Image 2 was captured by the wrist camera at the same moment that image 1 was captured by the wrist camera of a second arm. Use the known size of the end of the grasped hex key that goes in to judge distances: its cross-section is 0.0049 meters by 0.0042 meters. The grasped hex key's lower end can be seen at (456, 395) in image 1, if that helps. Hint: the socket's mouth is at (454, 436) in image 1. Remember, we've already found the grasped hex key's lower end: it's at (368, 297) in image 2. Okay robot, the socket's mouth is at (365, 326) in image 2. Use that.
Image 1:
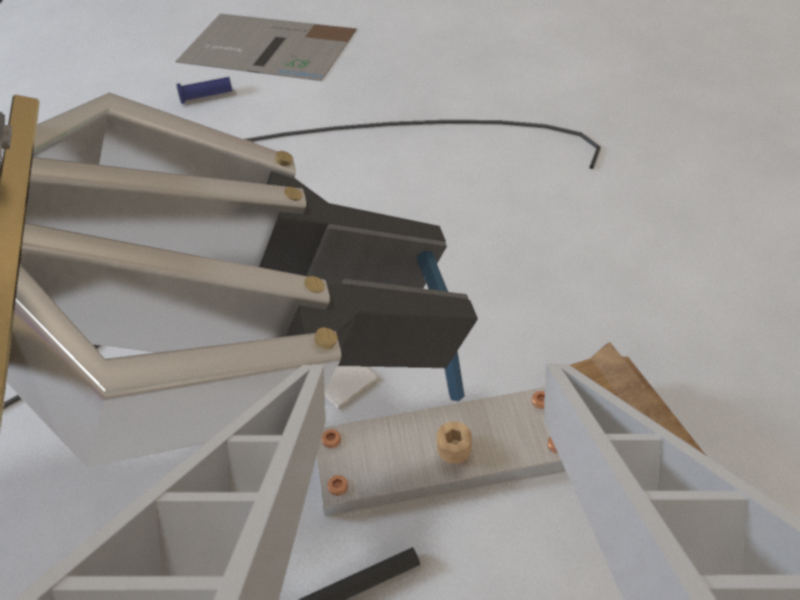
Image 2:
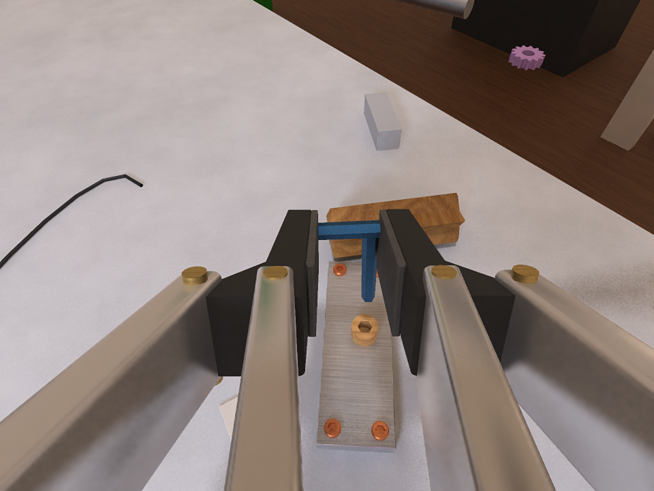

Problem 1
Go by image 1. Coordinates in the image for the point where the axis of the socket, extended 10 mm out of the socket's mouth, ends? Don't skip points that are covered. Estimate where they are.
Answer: (453, 417)
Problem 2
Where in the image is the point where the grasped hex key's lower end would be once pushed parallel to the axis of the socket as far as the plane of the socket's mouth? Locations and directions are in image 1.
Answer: (457, 435)
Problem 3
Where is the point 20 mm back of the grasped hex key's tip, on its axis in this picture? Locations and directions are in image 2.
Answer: (369, 269)
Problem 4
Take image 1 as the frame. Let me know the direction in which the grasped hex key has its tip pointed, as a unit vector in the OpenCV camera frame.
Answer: [0.15, 0.69, 0.71]
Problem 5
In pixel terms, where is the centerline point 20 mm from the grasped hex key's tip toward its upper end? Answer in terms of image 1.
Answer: (449, 351)
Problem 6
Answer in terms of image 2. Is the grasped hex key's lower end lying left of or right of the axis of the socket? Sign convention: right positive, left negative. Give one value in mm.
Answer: -0.1
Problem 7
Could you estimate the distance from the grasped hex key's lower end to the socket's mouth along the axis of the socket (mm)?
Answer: 20.9
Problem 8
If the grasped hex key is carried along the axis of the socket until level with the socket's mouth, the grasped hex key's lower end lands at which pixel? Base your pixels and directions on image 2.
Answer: (365, 324)
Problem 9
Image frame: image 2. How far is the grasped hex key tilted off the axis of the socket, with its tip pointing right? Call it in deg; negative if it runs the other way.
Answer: +2
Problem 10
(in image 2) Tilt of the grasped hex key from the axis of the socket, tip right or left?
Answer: Right
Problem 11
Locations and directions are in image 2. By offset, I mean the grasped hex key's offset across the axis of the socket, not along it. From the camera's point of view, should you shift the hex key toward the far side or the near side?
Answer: The near side
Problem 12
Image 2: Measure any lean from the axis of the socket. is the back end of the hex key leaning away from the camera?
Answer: no
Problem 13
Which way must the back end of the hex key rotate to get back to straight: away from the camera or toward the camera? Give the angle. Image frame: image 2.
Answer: Away from the camera, 5°
